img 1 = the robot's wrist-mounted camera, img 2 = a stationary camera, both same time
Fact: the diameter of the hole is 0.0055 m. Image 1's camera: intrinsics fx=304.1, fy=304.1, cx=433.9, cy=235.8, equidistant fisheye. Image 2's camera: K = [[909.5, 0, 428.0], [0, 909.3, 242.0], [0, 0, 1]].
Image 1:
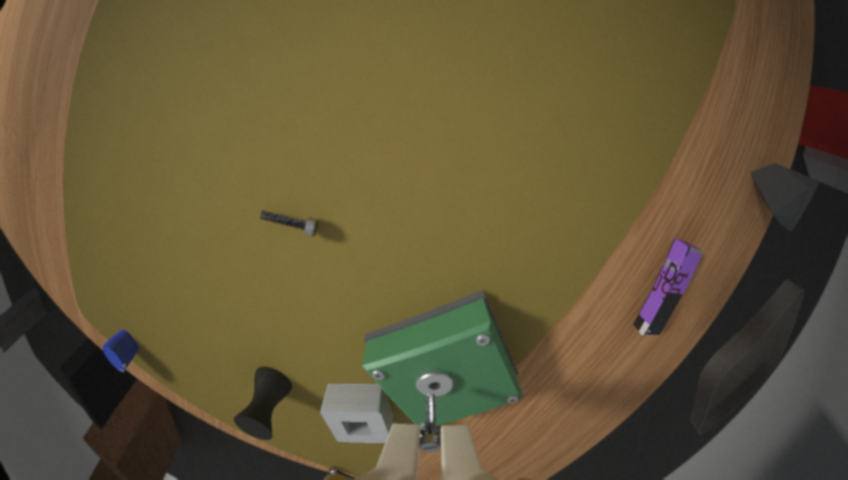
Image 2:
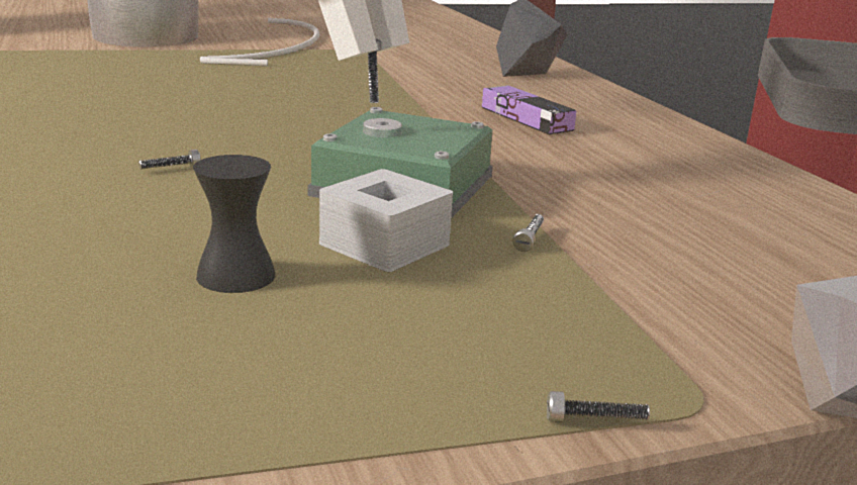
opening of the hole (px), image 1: [434, 386]
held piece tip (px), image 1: [431, 396]
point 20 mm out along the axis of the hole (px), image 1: [437, 423]
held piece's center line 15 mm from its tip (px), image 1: [430, 425]
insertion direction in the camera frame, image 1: [-0.04, -0.38, 0.92]
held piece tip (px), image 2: [374, 102]
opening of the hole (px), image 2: [382, 123]
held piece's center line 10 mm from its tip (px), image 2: [373, 77]
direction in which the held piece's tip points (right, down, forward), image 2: [0.02, 0.92, 0.40]
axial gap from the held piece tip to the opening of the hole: 8.5 mm
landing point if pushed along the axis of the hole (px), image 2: [373, 122]
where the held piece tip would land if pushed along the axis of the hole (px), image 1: [430, 381]
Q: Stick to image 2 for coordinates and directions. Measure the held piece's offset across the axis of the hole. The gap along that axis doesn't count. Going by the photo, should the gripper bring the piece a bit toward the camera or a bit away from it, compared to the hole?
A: A bit toward the camera, 1.1 mm.
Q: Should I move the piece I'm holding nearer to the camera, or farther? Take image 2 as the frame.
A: I should move it nearer.
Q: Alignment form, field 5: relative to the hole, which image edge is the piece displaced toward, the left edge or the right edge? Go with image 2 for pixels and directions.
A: Left edge
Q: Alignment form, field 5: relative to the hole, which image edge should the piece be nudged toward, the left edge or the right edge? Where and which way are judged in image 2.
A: Right edge
